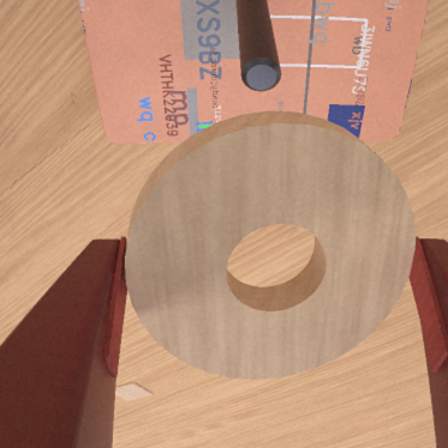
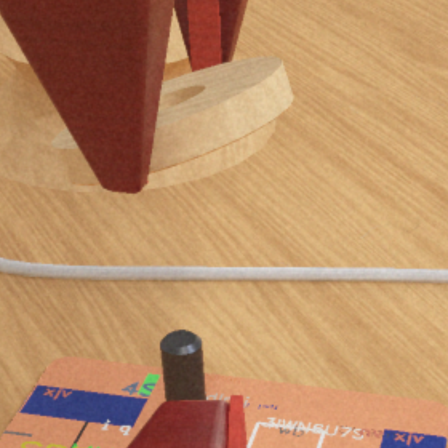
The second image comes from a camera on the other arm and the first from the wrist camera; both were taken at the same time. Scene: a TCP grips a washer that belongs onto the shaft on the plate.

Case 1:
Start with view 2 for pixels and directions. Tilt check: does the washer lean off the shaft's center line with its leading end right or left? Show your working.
Leading end at (180, 137)
10 mm back along its center line: (156, 74)
If it were straight, that would be at (175, 75)
The difference has a component of 18.4 px left
At about 6.58 px/mm, that's 18.4 / 6.58 = 2.8 mm
Its back end leans asin(2.8 / 10) = 16° that way, so its leading end points right
Answer: Right
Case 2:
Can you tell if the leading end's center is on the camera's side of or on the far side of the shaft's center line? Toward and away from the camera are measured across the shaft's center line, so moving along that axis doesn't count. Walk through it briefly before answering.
View 2: leading end at (180, 137), shaft at (180, 338)
View 1: leading end at (268, 247), shaft at (261, 77)
Let g be the gap along the axis, d the offset away from view 2's camera, and s the offset to the right in view 2
s ≈ 2.6 mm
In view 2 it looks 31.4 mm out along the axis: 0.83 g + 0.55 d = 31.4
In view 1 it looks -1.6 mm across the axis (right is positive): 0.98 d + 0.2 s = -1.6
Solving: g = 39.3 mm, d = -2.2 mm
Answer: Camera's side
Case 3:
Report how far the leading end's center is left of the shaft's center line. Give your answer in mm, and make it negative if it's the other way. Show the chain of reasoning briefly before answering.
Leading end at (180, 137), shaft at (180, 338)
Gap along the axis ≈ 39.1 mm
Pushed straight on, it lands at (195, 344)
Its miss has a component of 14.8 px right
Scale that way ≈ 5.61 px/mm
Offset = 14.8 / 5.61 = 2.6 mm
Answer: -2.6
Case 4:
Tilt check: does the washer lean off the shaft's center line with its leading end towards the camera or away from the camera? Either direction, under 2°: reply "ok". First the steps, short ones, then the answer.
If it were straight, the washer would be seen about 66° from end-on
It's seen about 79° from end-on
Its back end leans 79 - 66 = 13° away from the camera, so its leading end points towards the camera
Answer: Towards
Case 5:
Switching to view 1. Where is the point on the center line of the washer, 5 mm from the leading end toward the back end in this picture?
(275, 266)
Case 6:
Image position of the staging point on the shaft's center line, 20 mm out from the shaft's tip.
(269, 141)
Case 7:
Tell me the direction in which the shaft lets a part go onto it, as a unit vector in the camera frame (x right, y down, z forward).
[0.00, -0.78, 0.62]
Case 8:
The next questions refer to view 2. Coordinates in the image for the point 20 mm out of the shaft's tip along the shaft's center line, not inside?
(172, 239)
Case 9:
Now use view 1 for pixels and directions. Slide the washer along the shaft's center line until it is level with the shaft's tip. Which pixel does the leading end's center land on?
(254, 91)
